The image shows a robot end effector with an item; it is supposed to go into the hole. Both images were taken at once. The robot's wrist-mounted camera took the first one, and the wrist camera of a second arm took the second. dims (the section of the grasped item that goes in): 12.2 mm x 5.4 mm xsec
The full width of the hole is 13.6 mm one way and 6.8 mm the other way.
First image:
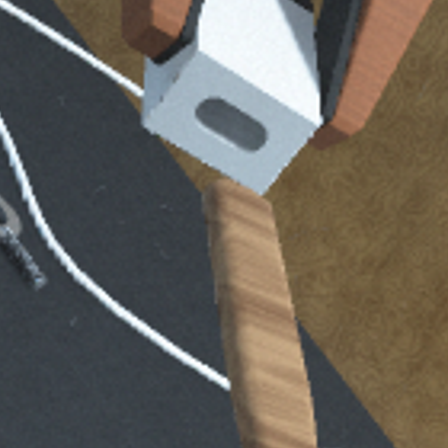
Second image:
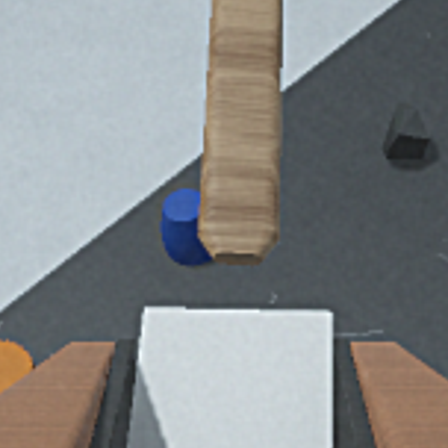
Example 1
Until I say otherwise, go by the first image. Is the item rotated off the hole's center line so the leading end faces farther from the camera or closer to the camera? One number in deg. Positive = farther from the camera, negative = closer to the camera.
6
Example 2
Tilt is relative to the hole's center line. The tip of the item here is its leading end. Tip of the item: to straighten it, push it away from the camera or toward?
Toward
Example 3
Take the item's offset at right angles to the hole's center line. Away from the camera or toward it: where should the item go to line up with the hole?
Toward it
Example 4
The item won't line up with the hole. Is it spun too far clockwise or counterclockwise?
It's spun 6° too far counterclockwise.
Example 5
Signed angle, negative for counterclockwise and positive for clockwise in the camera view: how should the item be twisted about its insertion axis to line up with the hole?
6°
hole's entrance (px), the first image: x=231, y=125
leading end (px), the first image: x=235, y=191
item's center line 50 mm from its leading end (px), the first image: x=267, y=378
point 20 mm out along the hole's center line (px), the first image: x=231, y=196
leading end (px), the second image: x=237, y=259
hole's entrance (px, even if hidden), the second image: x=239, y=349
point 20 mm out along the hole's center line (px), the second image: x=246, y=242
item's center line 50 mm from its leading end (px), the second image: x=246, y=9
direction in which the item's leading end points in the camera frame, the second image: [-0.03, 0.88, -0.48]
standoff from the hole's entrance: 17.1 mm
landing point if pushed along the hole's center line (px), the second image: x=231, y=351
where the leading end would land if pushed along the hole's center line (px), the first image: x=235, y=131
